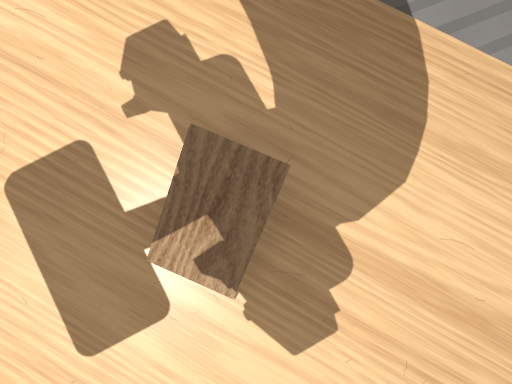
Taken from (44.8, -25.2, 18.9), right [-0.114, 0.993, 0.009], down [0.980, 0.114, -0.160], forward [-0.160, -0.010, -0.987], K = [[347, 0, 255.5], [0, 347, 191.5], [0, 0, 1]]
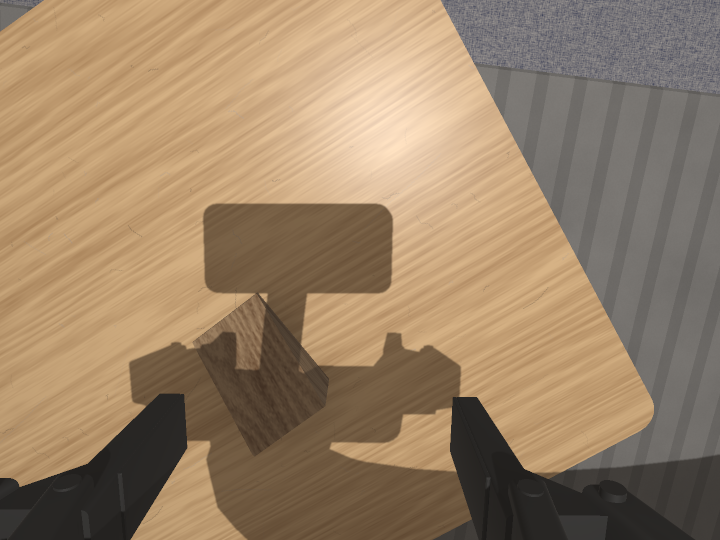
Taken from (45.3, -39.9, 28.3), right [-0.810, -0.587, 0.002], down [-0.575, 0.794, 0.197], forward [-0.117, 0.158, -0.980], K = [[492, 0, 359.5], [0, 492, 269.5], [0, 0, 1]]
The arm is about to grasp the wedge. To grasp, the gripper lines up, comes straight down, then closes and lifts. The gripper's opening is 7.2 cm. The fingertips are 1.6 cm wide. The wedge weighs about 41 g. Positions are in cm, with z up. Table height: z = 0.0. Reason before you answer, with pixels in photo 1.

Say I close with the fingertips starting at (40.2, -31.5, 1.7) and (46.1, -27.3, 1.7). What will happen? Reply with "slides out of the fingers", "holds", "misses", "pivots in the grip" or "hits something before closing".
Open fingertips: (141, 144) and (206, 270)
Their height above the table: 1.7 cm
Way in: clear.
The fingers overlap it by 0.8 cm from their tips.
They meet a corner or a slope.
That's too steep for friction to hold.
Answer: slides out of the fingers
